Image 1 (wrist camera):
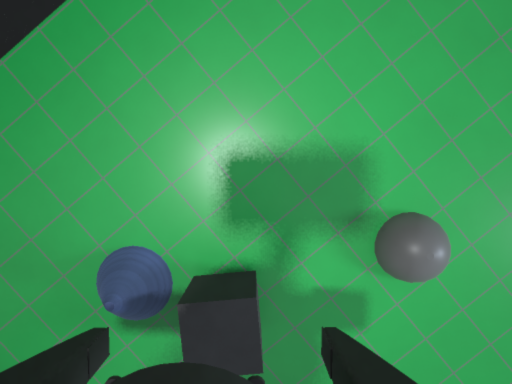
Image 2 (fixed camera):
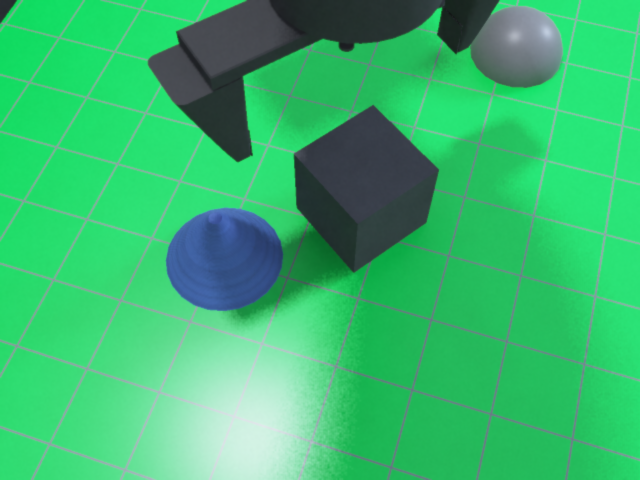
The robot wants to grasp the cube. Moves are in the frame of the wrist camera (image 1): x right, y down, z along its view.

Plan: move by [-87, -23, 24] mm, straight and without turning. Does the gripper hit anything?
No.
